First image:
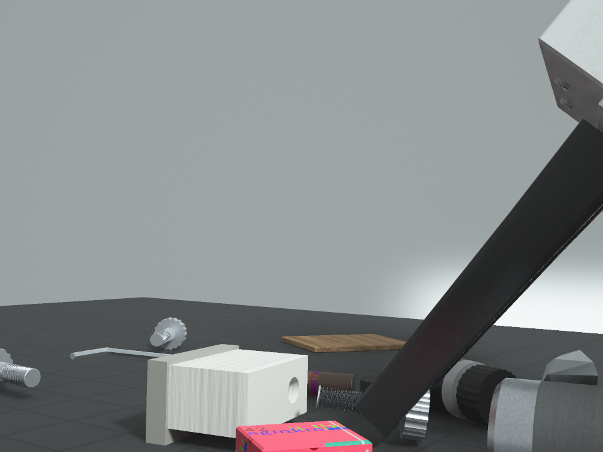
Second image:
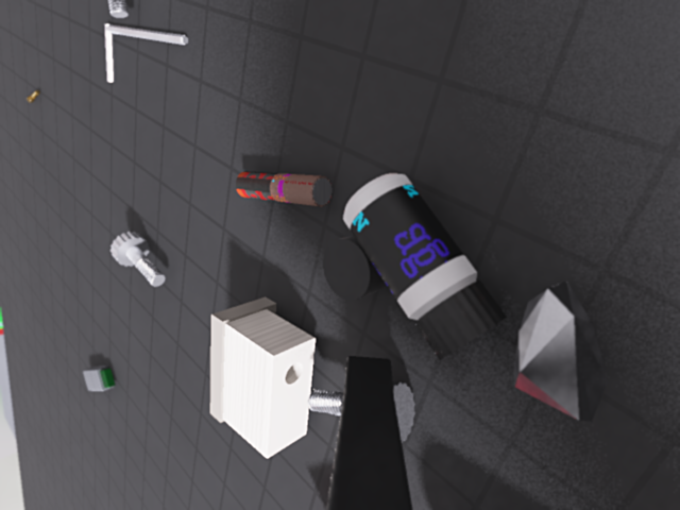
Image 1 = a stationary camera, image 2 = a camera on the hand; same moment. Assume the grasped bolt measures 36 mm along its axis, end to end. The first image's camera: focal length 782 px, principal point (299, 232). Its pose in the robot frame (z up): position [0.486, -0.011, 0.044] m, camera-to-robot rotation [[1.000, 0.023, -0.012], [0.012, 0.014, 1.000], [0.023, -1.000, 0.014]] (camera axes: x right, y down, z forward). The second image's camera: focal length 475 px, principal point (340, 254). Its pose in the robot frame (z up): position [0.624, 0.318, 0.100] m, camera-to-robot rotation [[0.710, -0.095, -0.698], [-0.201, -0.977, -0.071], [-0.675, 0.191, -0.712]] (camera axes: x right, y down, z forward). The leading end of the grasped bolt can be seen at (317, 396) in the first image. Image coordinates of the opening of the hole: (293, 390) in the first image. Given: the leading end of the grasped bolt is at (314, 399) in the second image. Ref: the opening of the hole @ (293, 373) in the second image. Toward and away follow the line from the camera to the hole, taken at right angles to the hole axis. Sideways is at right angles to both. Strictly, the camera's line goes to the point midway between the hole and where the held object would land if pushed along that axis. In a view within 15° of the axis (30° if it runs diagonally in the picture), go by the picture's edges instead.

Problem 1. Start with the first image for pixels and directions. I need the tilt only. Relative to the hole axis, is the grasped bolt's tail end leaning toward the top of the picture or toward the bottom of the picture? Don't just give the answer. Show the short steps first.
Tip at (317, 396)
30 mm back along its center line: (405, 410)
If it were straight, that would be at (403, 406)
The difference has a component of 4.0 px toward the bottom of the picture
At about 3.1 px/mm, that's 4.0 / 3.1 = 1.3 mm
Its tail end leans asin(1.3 / 30) = 2° that way, so its tip points toward the top of the picture
=> down

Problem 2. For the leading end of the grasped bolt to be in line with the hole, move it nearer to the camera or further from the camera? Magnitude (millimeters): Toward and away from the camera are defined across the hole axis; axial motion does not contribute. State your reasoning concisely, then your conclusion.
The first image: tip at (317, 396), hole at (293, 390)
The second image: tip at (314, 399), hole at (293, 373)
Let g be the gap along the axis, d the offset away from the first image's camera, and s the offset downward in the first image
s ≈ 1.3 mm
In the first image it looks 8.3 mm out along the axis: 0.91 g + 0.41 d = 8.3
In the second image it looks 3.5 mm across the axis (down is positive): -0.84 d - 0.54 s = 3.5
Solving: g = 11.4 mm, d = -5.0 mm
=> 5.0 mm further

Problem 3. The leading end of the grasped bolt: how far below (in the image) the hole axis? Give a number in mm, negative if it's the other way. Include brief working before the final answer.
Tip at (317, 396), hole at (293, 390)
Gap along the axis ≈ 11.4 mm
Pushed straight in, it lands at (287, 393)
Its miss has a component of 3.8 px toward the bottom of the picture
Scale that way ≈ 2.93 px/mm
Offset = 3.8 / 2.93 = 1.3 mm
=> 1.3

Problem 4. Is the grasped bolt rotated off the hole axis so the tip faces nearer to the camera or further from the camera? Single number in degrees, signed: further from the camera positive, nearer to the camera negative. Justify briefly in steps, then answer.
If it were straight, the grasped bolt would be seen about 68° from end-on
It's seen about 89° from end-on
Its tail end leans 89 - 68 = 21° further from the camera, so its tip points nearer to the camera
=> -21

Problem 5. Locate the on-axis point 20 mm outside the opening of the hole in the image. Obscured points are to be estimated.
(346, 395)

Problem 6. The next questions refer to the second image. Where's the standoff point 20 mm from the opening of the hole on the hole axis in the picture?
(331, 399)

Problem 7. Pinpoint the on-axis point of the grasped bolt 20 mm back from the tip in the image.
(358, 406)

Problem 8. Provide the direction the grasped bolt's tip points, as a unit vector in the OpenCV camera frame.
[-0.79, 0.07, 0.60]

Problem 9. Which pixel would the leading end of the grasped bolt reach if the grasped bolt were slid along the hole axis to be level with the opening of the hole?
(293, 384)
